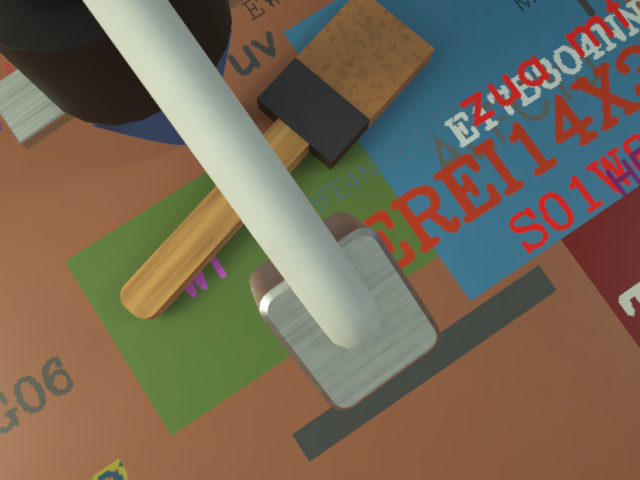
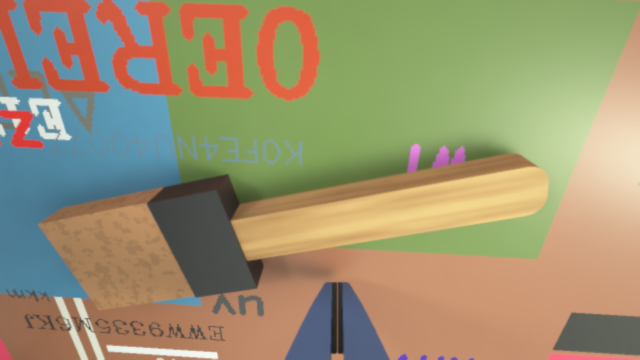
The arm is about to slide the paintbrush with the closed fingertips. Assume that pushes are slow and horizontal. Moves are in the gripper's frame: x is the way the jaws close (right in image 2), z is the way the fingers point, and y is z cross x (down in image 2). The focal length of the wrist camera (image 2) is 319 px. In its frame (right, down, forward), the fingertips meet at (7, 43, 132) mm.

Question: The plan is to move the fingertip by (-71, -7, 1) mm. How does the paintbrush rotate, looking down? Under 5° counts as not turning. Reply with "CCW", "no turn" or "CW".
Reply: CW

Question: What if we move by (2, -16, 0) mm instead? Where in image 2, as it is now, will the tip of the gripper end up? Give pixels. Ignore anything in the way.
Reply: (341, 255)

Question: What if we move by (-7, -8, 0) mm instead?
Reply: (318, 270)

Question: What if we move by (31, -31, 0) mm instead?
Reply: (423, 227)
